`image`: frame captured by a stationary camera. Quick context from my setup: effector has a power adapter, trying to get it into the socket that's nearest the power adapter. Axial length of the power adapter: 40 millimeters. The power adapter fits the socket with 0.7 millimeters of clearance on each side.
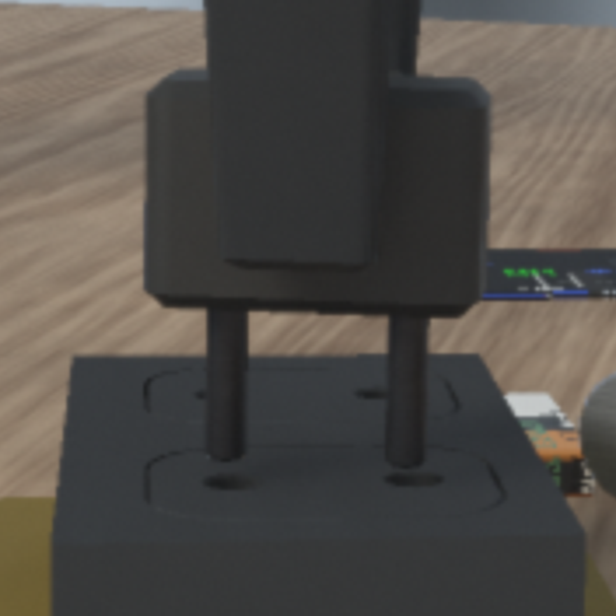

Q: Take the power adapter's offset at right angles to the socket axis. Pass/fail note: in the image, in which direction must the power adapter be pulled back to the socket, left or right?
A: Right

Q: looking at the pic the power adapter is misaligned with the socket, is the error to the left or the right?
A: to the left
